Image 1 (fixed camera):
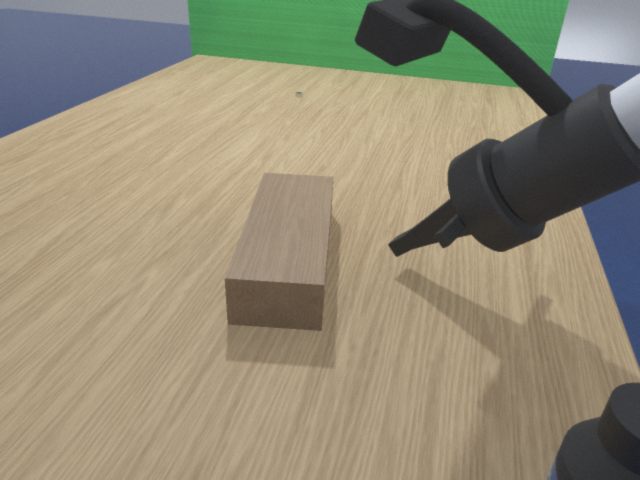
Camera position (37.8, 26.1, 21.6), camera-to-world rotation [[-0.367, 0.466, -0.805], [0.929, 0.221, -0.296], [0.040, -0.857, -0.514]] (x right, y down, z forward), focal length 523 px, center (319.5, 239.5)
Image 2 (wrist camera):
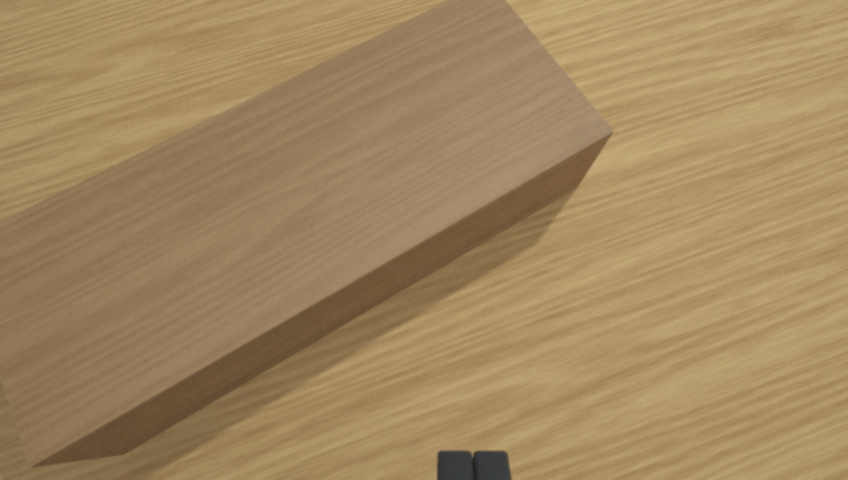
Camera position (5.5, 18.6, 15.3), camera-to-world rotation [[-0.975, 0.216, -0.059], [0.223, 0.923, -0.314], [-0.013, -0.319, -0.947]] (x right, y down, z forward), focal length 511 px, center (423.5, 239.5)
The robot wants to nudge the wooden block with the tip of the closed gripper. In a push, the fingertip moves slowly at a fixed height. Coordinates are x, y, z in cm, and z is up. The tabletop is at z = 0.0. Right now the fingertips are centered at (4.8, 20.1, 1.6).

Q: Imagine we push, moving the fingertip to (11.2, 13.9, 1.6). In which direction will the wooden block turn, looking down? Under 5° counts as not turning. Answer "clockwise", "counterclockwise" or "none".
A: clockwise

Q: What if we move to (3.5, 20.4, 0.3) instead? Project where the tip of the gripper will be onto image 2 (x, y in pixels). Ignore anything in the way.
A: (520, 463)
